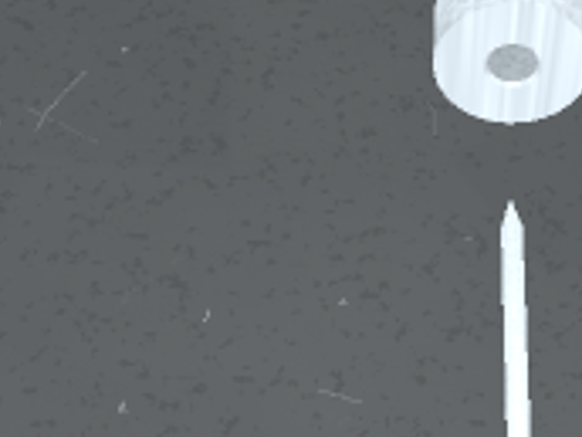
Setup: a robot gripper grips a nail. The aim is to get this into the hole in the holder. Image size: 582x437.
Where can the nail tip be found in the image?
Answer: [510, 202]

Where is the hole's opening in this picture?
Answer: [512, 66]

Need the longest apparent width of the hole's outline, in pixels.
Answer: 50

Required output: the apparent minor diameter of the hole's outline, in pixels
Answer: 37

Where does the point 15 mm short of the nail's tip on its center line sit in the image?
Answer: [515, 331]

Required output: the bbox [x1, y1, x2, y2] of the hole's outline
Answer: [487, 47, 537, 84]

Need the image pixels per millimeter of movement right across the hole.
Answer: 10.8

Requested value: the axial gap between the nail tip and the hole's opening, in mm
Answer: 6.4

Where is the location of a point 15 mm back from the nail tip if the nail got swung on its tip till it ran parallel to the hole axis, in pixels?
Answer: [509, 331]

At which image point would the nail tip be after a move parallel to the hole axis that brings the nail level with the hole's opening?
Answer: [511, 151]

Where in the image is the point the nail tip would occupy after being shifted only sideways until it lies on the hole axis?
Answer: [511, 120]

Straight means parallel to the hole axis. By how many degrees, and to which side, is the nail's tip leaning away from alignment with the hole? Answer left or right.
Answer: 2 degrees, left

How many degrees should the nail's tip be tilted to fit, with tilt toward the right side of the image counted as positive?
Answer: 2°

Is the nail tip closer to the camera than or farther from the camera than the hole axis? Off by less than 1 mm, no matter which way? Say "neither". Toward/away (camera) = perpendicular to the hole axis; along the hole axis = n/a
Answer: Farther

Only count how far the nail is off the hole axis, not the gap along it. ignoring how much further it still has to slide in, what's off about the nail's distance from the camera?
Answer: it's too far

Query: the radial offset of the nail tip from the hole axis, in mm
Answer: 11.3

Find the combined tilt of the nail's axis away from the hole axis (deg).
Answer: 2
